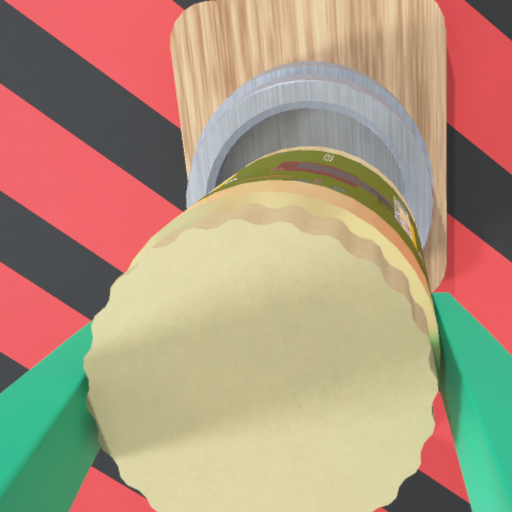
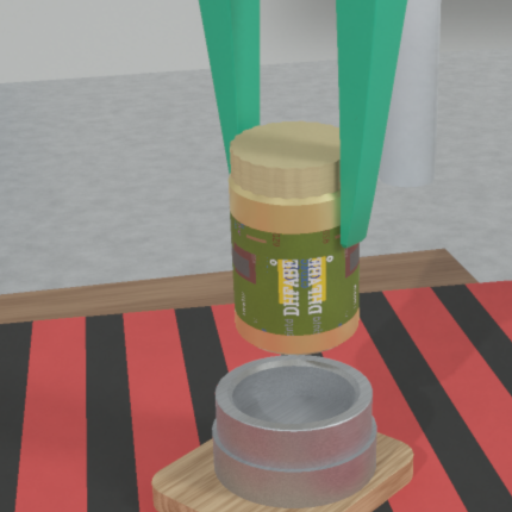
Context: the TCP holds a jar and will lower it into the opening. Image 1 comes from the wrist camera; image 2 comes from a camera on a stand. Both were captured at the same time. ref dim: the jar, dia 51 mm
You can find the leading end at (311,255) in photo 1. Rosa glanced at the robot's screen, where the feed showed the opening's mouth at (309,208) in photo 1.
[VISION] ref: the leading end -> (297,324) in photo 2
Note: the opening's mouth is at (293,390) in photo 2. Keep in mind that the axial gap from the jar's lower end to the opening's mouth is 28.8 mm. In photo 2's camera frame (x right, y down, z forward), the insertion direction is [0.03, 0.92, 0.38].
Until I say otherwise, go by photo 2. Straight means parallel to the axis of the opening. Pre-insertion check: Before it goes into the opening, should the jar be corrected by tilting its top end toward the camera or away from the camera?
Its top end should be tilted 6° away from the camera.
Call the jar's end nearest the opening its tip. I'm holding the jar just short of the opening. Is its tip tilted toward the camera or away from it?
Away from the camera.
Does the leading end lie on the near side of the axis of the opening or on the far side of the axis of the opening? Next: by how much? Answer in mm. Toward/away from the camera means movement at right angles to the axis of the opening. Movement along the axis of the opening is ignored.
Far side, 3.4 mm
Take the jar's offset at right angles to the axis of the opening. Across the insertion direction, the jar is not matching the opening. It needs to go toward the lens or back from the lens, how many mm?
Toward the lens, 3.4 mm.
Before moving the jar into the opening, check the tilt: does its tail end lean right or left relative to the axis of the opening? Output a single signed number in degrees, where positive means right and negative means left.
0
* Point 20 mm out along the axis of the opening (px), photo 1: (307,229)
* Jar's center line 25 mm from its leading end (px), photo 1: (300,284)
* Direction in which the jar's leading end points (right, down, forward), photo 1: [0.08, -0.31, 0.95]
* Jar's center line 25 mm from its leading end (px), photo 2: (296,271)
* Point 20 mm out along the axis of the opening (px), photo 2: (292,347)
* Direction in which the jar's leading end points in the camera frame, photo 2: [0.03, 0.88, 0.47]
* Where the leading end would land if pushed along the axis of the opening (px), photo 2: (298,386)
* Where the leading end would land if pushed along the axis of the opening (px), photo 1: (313,222)
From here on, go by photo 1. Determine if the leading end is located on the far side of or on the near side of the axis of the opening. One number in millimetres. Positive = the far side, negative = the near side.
+3.7
